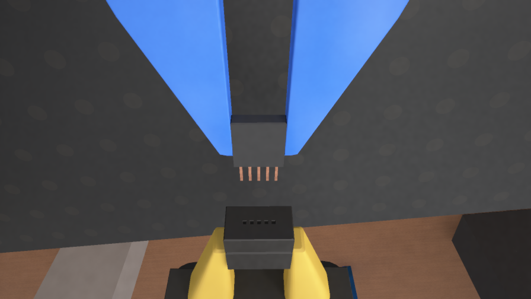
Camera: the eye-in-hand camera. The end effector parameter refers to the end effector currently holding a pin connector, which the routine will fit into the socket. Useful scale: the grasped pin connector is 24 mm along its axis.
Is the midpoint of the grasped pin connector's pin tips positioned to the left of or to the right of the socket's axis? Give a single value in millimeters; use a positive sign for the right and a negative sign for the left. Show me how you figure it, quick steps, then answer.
Tip at [258, 179], socket at [258, 222]
Gap along the axis ≈ 23.6 mm
Pushed straight in, it lands at [258, 222]
Its miss has a component of 0.0 px to the left
Scale that way ≈ 2.86 px/mm
Offset = 0.0 / 2.86 = 0.0 mm
Answer: 0.0
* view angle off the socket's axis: 32 degrees
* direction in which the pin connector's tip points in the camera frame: [-0.01, 0.69, 0.72]
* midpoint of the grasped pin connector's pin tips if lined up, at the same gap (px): [258, 179]
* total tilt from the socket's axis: 0 degrees
